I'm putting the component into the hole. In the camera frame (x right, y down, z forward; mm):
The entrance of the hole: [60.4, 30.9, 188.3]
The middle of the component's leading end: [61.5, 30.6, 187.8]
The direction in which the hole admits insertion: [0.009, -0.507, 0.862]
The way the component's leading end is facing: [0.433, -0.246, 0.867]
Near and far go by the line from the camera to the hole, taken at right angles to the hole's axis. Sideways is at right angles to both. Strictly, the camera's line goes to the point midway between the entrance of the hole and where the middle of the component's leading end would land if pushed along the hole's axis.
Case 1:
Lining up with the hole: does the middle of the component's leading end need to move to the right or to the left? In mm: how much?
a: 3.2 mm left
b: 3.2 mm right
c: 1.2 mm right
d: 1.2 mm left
d
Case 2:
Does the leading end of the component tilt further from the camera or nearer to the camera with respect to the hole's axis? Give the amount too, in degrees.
Further, 24°
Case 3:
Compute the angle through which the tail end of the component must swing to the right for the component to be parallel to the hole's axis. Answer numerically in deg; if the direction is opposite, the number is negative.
16
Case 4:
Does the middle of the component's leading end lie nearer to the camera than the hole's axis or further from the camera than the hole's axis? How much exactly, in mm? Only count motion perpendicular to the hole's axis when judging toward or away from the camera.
0.0 mm
